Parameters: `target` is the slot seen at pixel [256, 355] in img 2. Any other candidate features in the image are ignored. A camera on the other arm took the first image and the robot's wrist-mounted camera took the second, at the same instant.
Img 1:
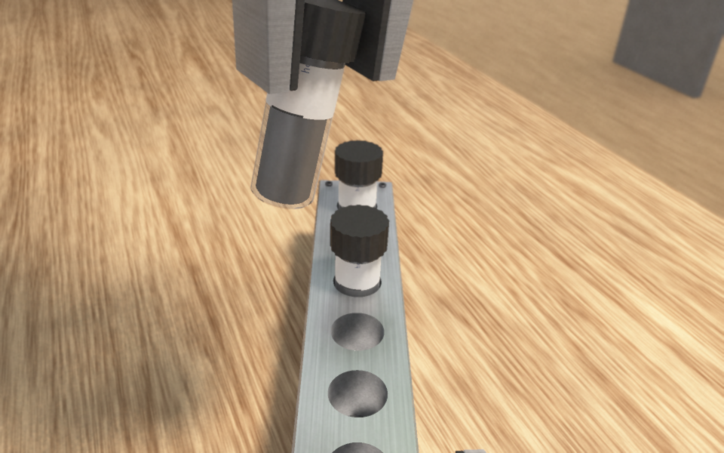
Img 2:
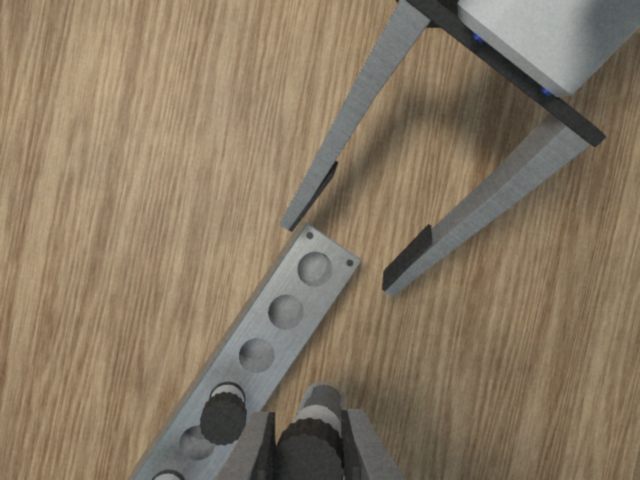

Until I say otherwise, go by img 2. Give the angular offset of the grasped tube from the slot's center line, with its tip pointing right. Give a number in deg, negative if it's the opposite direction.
14

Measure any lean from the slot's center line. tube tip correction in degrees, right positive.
-14

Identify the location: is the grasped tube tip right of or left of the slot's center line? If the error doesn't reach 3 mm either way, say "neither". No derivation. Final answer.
Right

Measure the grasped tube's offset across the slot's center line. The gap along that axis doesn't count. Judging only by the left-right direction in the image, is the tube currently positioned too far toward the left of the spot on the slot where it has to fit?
No

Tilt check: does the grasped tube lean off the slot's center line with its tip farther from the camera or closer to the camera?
Farther

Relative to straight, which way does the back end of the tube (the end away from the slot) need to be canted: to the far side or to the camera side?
Far side

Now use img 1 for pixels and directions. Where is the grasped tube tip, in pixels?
[281, 195]

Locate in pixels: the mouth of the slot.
[357, 331]

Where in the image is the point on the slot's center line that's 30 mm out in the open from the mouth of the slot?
[360, 268]

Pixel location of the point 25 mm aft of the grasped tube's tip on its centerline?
[298, 113]

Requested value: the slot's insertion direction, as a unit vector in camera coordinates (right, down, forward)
[-0.04, 0.83, 0.56]

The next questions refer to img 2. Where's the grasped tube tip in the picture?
[324, 401]

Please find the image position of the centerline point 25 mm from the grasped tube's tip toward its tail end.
[317, 427]

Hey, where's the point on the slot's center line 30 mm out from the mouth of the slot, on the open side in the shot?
[256, 373]

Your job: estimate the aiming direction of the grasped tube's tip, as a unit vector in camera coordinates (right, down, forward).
[0.12, -0.04, 0.99]

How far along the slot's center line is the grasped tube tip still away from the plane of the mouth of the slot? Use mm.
69.5 mm

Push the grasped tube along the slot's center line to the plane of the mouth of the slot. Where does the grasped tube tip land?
[308, 352]

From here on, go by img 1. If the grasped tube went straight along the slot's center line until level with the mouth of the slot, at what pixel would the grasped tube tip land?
[289, 363]
